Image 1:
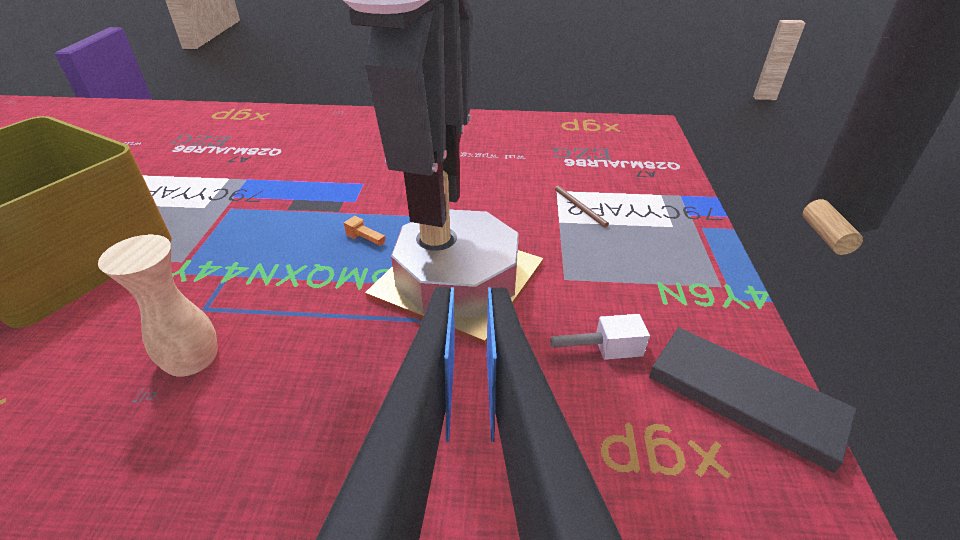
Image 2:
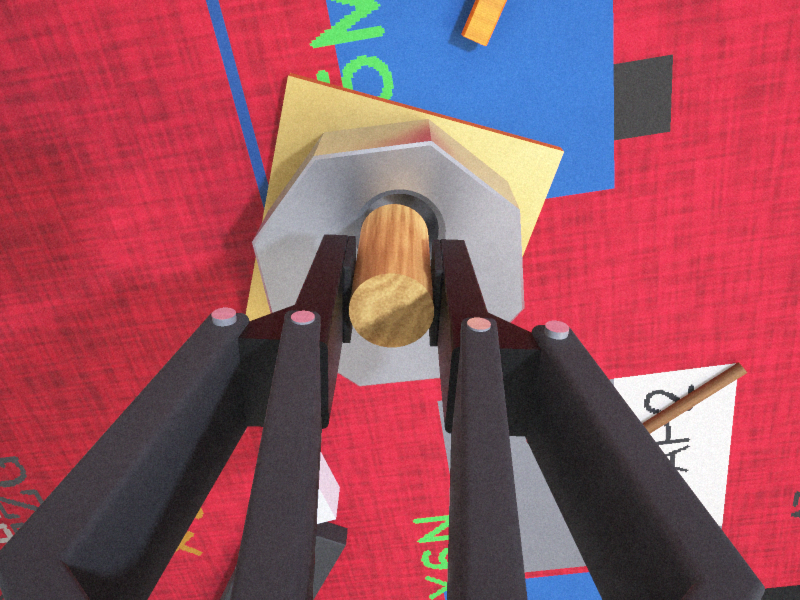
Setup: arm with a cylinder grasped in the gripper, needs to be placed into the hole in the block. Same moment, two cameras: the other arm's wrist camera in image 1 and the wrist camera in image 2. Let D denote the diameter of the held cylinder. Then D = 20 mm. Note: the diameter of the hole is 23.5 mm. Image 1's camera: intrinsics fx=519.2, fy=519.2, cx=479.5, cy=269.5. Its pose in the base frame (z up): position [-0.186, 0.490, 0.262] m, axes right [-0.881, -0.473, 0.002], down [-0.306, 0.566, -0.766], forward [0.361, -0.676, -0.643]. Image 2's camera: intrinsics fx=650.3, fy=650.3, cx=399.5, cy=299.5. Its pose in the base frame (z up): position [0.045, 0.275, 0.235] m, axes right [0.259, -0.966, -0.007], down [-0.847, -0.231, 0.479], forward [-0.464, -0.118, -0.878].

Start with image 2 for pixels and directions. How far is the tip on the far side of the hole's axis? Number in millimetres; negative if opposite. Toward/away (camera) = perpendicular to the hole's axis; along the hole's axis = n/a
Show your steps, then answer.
Image 2: tip at (394, 236), hole at (399, 233)
Image 1: tip at (435, 236), hole at (436, 238)
Let g be the gap along the axis, d the offset away from image 2's camera, and s the offset to the right in image 2
s ≈ -1.6 mm
In image 2 it looks 0.8 mm out along the axis: 0.39 g + 0.92 d + 0.01 s = 0.8
In image 1 it looks 1.0 mm out along the axis: 0.81 g - 0.21 d + 0.55 s = 1.0
Solving: g = 2.3 mm, d = -0.1 mm
=> -0.1
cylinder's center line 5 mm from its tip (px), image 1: (435, 230)
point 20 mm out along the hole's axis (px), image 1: (434, 213)
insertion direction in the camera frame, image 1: [0.00, 0.77, 0.64]
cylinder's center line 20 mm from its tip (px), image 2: (393, 265)
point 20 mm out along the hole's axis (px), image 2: (399, 262)
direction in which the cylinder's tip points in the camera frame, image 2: [0.01, -0.48, 0.88]
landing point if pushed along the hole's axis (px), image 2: (394, 233)
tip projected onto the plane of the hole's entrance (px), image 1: (435, 239)
